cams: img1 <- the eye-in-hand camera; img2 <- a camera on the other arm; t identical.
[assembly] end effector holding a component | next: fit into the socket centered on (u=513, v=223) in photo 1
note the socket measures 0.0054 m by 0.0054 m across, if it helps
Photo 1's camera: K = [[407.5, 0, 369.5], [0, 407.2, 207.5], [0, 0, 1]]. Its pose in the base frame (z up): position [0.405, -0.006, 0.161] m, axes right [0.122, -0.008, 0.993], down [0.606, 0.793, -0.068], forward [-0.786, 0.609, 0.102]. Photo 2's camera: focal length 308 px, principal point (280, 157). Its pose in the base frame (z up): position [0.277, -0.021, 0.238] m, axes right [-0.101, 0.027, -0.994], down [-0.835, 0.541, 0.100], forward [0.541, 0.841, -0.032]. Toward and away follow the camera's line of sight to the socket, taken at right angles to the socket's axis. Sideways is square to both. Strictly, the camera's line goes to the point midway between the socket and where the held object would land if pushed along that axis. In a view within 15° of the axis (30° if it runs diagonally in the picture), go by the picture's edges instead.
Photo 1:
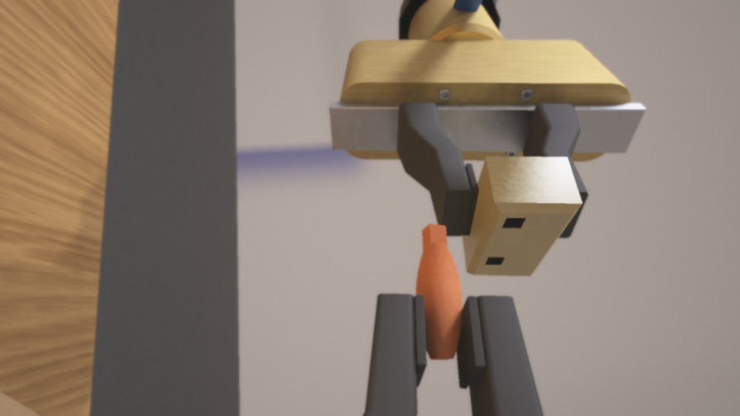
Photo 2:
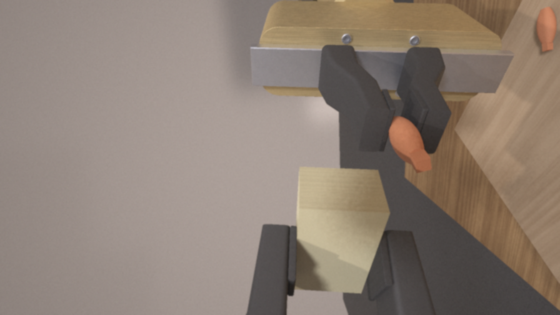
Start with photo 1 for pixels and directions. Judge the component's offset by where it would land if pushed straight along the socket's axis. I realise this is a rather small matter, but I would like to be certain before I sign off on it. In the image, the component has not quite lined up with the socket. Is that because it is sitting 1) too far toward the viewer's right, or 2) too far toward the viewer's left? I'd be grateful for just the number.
2

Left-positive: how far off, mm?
21.5 mm

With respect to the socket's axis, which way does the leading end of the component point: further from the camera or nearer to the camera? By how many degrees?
9.8° nearer

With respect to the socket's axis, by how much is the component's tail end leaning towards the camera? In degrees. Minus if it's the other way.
-9.8

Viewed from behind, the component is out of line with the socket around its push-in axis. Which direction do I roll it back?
Counterclockwise

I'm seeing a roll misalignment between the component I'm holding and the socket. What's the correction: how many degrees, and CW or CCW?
20.2° CCW

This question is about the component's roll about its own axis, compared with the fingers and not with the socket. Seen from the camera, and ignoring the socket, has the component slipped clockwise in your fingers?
Yes

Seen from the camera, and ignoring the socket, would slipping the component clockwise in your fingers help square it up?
No

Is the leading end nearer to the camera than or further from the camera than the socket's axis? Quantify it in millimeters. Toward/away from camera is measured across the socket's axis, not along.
9.9 mm nearer

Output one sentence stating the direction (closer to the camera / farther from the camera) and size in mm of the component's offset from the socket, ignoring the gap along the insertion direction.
The component is 9.9 mm closer to the camera.
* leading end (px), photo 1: (433, 227)
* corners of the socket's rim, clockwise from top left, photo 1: (506, 217), (526, 218), (520, 228), (501, 228)
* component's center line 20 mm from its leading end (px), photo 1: (438, 301)
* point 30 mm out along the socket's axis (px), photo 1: (534, 327)
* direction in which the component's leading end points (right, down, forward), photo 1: [0.01, -0.91, 0.42]
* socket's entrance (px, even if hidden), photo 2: (350, 181)
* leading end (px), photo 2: (423, 165)
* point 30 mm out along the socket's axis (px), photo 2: (341, 128)
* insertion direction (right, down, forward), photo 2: [-0.06, 0.64, -0.77]
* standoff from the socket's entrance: 4.5 mm
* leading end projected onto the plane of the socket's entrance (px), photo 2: (428, 175)
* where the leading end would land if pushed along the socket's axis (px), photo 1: (432, 213)

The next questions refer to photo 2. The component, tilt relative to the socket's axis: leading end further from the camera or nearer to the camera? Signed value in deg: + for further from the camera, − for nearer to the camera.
-8.6

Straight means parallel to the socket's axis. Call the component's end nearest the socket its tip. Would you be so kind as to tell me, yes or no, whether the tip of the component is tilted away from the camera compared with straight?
No
